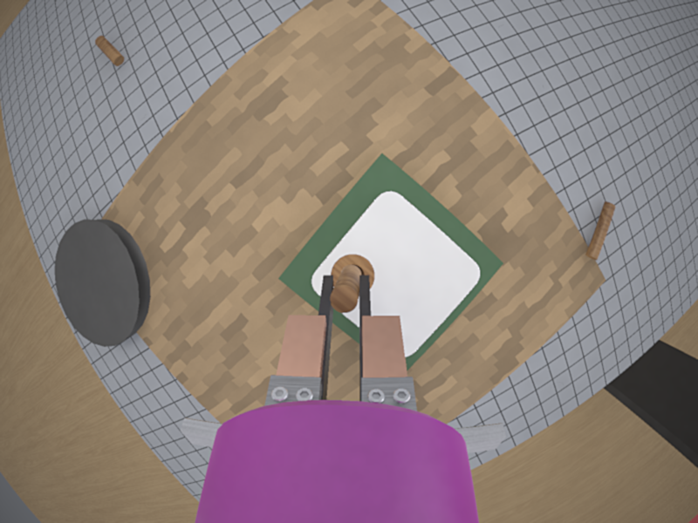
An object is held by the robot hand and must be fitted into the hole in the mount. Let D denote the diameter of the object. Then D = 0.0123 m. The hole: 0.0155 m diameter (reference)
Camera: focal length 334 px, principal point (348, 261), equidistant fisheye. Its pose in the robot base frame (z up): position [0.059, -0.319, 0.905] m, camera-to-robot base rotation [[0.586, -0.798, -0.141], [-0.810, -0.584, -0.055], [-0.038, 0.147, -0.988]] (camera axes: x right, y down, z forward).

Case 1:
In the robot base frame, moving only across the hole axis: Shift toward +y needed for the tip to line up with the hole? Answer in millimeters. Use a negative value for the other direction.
-3.0

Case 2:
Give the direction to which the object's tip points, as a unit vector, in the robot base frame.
[0.03, -0.01, -1.00]

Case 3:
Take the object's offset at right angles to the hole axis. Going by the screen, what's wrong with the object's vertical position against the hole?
It's high

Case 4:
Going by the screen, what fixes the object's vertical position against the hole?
Bring it lower

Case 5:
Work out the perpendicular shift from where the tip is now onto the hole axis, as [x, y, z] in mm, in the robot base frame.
[-3.2, -3.0, 0.0]

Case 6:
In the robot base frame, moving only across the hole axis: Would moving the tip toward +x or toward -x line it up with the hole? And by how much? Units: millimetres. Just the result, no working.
3.2 mm -x

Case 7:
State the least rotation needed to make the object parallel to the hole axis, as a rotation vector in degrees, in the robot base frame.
[0, 2, 0]

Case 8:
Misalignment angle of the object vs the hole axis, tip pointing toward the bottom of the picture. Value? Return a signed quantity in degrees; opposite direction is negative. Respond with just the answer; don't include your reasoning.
-1

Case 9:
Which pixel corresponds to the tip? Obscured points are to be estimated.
(350, 274)

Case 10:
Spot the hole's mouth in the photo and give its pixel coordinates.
(352, 276)

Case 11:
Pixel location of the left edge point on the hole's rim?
(340, 276)

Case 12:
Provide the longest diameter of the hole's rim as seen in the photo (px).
24

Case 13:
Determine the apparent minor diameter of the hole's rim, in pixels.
23

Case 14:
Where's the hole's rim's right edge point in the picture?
(364, 276)

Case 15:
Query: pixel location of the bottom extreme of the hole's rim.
(352, 287)

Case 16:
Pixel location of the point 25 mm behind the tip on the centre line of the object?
(348, 284)

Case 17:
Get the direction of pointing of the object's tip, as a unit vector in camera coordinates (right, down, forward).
[0.06, -0.17, 0.98]

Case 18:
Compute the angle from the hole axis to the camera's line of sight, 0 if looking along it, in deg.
11

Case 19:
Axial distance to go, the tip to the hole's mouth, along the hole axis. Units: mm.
Can't tell exactly from nearly end-on: about 11 to 33 mm. A side view would help.

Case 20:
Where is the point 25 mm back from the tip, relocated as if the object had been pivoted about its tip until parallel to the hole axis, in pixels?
(349, 284)

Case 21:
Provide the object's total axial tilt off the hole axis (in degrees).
2
